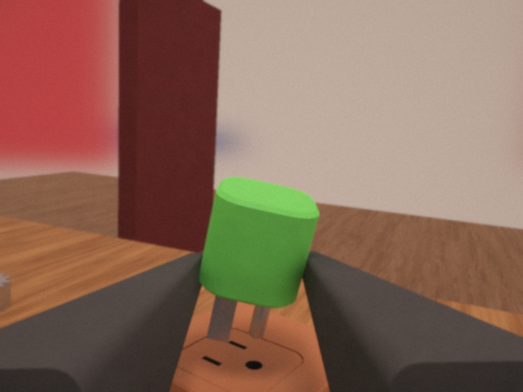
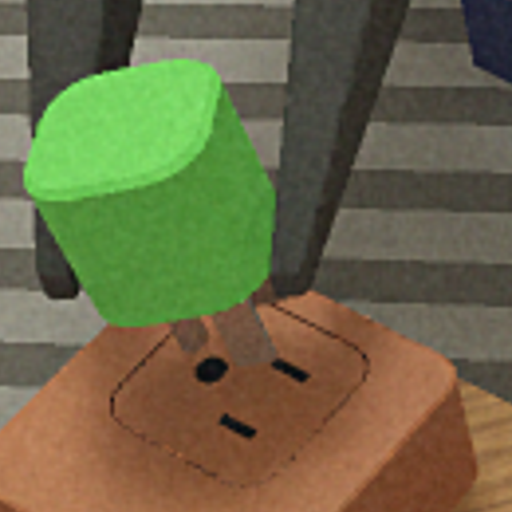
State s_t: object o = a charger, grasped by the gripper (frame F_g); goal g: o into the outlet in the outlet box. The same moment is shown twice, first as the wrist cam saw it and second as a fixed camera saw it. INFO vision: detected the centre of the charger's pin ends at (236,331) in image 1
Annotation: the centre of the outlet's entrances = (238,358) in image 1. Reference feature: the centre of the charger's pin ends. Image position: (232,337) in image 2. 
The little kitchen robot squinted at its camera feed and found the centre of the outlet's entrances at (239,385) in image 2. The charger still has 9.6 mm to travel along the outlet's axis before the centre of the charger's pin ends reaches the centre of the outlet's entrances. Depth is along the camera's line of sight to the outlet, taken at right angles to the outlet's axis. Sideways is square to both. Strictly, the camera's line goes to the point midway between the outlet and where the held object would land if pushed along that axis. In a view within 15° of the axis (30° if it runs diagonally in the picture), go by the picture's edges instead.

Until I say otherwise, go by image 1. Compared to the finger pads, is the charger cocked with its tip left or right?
Left
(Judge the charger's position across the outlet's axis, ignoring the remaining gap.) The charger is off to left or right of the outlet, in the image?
Left
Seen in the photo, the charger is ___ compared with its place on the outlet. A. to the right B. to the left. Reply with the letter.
B
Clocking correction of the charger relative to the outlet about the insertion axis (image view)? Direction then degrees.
CW 35 deg
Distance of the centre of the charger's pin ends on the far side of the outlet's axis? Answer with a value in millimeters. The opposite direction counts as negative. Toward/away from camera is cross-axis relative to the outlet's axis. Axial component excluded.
-1.5
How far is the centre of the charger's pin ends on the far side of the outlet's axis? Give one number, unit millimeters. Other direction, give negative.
-1.5
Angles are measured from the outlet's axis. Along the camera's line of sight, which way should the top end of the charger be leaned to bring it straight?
Away from the camera
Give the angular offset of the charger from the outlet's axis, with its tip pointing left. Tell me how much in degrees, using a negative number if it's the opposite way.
9
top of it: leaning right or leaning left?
right
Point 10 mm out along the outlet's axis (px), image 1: (239,327)
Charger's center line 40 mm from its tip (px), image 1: (266,204)
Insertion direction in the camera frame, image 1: [-0.06, 0.98, 0.18]
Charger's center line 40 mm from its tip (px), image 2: (128,140)
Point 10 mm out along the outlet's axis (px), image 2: (224,343)
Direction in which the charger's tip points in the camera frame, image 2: [0.26, 0.70, 0.67]
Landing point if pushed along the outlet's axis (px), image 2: (246,376)
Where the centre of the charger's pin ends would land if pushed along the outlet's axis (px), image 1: (234,360)
